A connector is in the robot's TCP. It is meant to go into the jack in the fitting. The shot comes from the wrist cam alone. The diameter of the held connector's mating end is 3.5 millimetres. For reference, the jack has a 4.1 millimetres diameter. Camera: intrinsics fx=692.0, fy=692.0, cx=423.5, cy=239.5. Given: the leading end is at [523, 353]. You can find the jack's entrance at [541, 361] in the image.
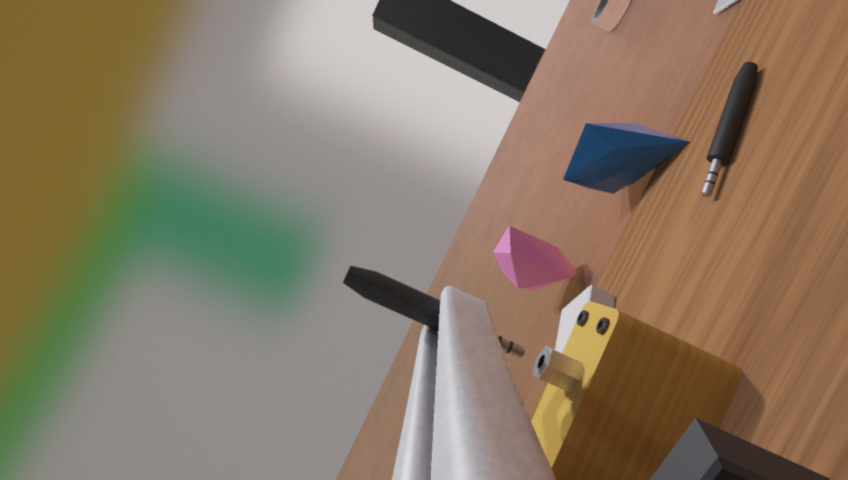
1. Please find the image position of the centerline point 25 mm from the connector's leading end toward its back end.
[442, 317]
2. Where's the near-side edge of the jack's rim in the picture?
[543, 362]
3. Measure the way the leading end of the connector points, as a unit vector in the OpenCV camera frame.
[0.90, 0.42, 0.12]
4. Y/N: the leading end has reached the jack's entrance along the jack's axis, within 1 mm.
no
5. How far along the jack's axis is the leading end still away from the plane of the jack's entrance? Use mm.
5 mm
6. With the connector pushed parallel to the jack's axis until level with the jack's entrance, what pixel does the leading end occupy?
[541, 361]
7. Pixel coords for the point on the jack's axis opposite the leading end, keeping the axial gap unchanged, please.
[523, 353]
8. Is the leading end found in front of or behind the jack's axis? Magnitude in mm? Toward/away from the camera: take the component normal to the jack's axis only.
0 mm
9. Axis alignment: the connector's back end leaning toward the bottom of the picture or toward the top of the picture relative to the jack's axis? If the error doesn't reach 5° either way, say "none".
none
